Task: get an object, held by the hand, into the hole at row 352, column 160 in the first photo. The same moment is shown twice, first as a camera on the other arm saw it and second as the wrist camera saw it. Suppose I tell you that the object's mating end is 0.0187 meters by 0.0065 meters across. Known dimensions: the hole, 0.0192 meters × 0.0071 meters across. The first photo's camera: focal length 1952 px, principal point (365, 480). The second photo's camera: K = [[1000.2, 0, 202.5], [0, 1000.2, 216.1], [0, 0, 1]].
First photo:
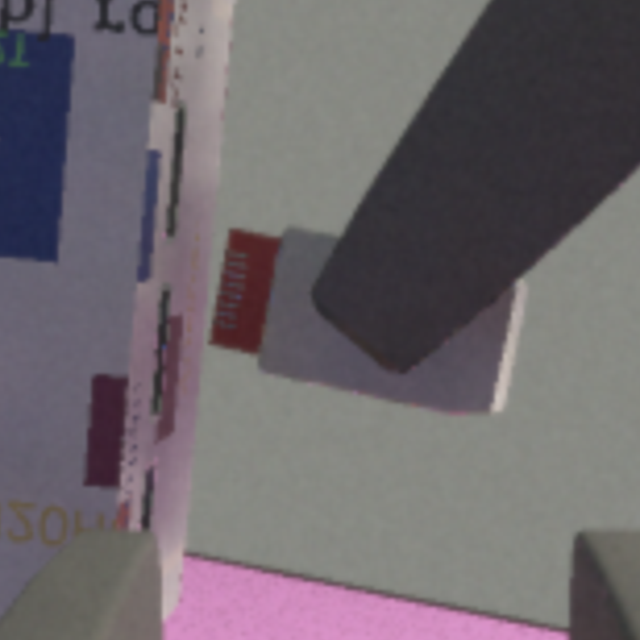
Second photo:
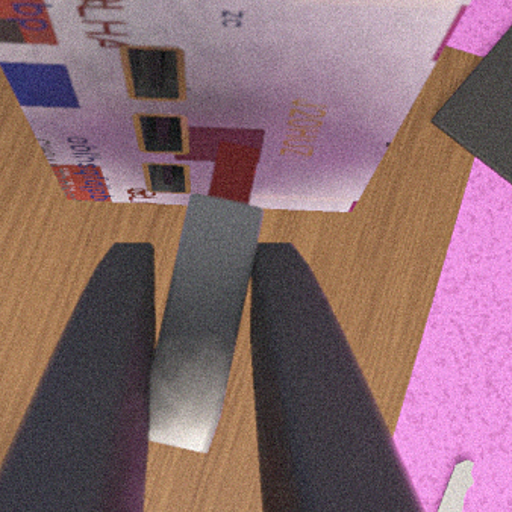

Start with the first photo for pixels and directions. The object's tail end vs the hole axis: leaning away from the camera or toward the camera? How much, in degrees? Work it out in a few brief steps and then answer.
If it were straight, the object would be seen about 81° from end-on
It's seen about 72° from end-on
Its tail end leans 81 - 72 = 9° toward the camera, so its tip points away from the camera
Answer: toward, 9 degrees
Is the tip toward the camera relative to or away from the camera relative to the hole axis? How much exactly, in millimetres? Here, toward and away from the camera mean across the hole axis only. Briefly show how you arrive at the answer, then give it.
The first photo: tip at (224, 286), hole at (160, 352)
The second photo: tip at (238, 157), hole at (162, 134)
Let g be the gap along the axis, d the offset away from the first photo's camera, and s the offset downward in the first photo
s ≈ -11.3 mm
In the first photo it looks 9.1 mm out along the axis: 0.98 g + 0.18 d = 9.1
In the second photo it looks 12.9 mm across the axis (right is positive): 1.0 d - 0.01 s = 12.9
Solving: g = 6.9 mm, d = 12.8 mm
Answer: away, 12.8 mm
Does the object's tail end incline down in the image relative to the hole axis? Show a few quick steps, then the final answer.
Tip at (224, 286)
30 mm back along its center line: (404, 325)
If it were straight, that would be at (411, 306)
The difference has a component of 19.9 px down in the image
At about 6.39 px/mm, that's 19.9 / 6.39 = 3.1 mm
Its tail end leans asin(3.1 / 30) = 6° that way, so its tip points up in the image
Answer: yes
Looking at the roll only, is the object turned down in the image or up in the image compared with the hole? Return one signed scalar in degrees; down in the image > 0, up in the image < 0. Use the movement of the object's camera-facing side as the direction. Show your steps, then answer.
Across its tip, its midline runs from (214, 344) to (235, 228)
Matched to the hole, that would run from (214, 344) to (235, 228)
So it's rolled about 0°
Answer: 0
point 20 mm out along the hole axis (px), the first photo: (289, 366)
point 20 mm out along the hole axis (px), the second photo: (155, 244)
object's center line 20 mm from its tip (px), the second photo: (213, 274)
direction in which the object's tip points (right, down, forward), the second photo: [0.21, -0.96, 0.15]
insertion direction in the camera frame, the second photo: [0.04, -0.97, 0.25]
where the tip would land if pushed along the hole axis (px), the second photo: (240, 117)
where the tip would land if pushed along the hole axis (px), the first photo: (181, 282)
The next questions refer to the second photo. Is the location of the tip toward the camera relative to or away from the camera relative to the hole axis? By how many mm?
toward, 10.7 mm
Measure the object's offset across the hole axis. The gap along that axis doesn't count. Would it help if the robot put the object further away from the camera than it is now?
Yes
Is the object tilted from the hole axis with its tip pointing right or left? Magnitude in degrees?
right, 10 degrees
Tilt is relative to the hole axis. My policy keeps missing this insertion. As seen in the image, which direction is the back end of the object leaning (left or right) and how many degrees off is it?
Left, 10 degrees
